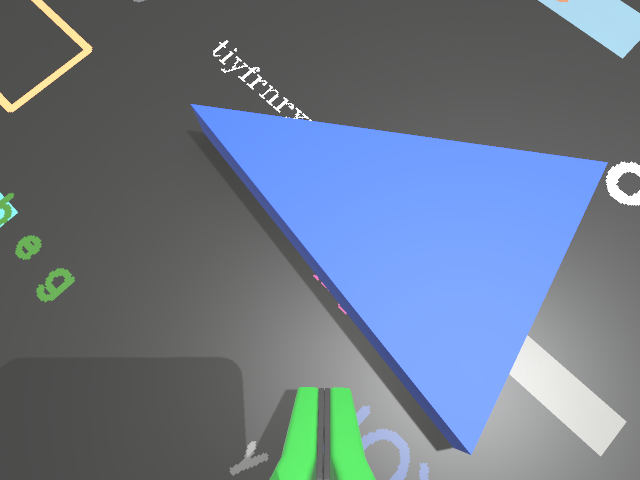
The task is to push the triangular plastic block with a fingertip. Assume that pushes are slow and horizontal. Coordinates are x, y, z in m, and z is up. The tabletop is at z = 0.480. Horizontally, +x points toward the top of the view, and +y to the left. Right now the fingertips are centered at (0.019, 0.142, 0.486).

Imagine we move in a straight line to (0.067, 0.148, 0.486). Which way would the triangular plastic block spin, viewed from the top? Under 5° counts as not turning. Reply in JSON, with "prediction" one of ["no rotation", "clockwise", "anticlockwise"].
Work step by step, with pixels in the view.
The push goes from (323, 418) to (299, 219).
In the view, it goes mostly up.
The center of mass is at (411, 235).
The push's line passes left of the center of mass.
Pushing up, left of the center of mass, turns it clockwise.
Answer: {"prediction": "clockwise"}
